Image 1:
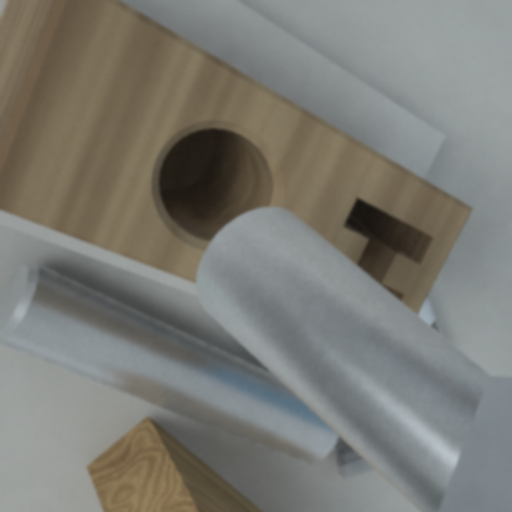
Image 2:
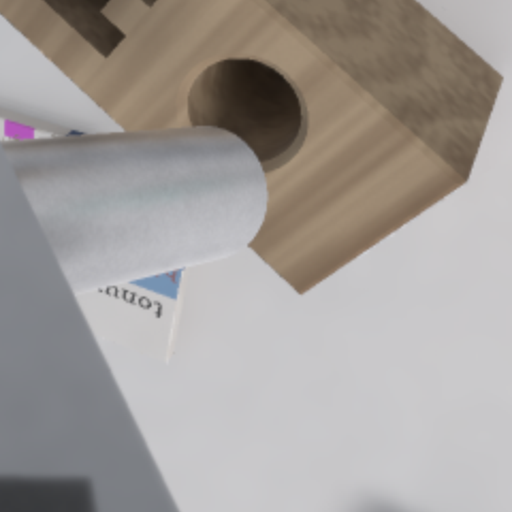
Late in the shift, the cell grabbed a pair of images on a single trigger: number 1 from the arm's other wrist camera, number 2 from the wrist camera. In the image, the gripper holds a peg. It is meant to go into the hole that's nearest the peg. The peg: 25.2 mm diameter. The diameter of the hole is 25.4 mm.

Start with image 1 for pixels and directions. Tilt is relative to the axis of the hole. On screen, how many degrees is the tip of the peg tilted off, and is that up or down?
18°, up
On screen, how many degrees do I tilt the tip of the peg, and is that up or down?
18°, down
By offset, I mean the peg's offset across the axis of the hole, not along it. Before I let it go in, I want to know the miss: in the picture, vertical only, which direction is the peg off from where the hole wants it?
Down
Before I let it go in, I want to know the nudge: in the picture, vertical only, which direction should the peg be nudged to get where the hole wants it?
Up
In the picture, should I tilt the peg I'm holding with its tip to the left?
No
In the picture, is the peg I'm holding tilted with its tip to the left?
Yes
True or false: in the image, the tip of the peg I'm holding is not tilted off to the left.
False
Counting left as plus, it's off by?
6.6 mm
